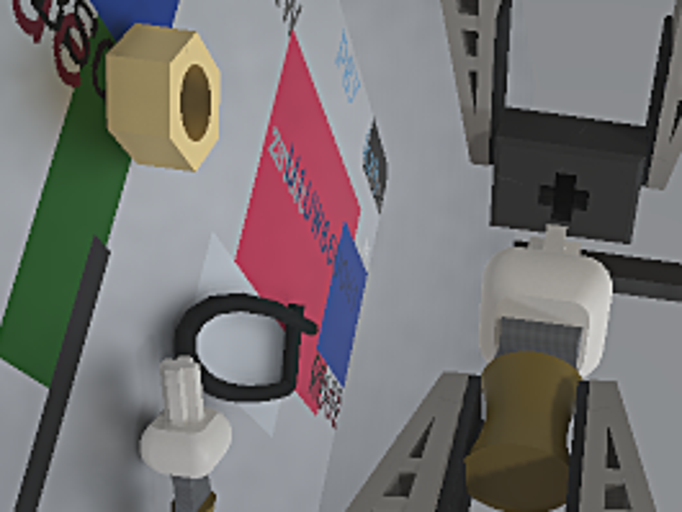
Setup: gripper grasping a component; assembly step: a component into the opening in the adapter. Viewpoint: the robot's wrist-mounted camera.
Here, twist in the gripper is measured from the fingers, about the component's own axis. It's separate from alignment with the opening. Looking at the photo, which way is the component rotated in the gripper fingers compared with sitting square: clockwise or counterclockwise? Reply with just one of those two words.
clockwise
